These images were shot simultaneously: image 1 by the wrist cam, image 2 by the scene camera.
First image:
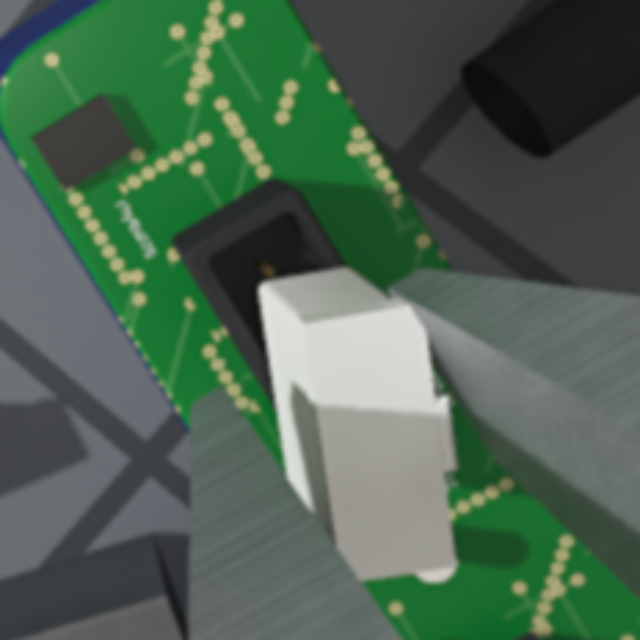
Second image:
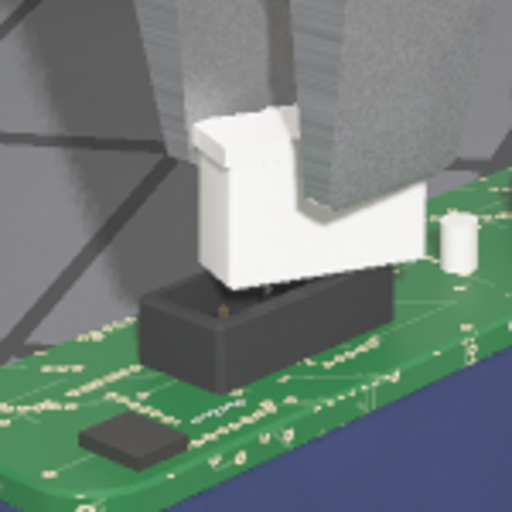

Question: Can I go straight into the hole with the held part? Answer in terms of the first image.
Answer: Not yet. Twist the held part 21 deg counterclockwise, as seen from its rear end. Move the held part 1.3 mm left and 4.7 mm toward the top of the picture. Then push it straight in.
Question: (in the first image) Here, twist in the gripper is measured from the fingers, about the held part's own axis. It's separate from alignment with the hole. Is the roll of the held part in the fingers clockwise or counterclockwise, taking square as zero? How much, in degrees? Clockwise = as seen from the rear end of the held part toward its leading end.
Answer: 23 deg clockwise
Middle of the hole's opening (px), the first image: [308, 330]
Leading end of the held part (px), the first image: [320, 382]
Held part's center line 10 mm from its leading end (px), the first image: [360, 425]
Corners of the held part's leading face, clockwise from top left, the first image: [257, 282], [353, 265], [382, 480], [289, 494]
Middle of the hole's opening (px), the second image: [268, 275]
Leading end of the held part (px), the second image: [312, 261]
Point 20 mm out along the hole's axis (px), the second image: [264, 78]
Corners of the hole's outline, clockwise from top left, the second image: [154, 295], [312, 234], [377, 255], [219, 319]
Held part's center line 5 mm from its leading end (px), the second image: [313, 212]
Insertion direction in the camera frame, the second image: [0.00, 0.98, 0.20]
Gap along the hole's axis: 0.5 mm
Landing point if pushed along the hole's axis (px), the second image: [312, 265]
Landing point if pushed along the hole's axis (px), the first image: [319, 380]
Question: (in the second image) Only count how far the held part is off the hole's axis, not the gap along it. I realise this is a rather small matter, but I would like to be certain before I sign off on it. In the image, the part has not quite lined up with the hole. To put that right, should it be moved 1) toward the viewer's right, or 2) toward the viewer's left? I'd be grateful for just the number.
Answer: 2
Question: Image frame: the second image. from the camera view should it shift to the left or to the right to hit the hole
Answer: to the left
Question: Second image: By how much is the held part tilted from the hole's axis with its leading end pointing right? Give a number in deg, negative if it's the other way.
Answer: -1
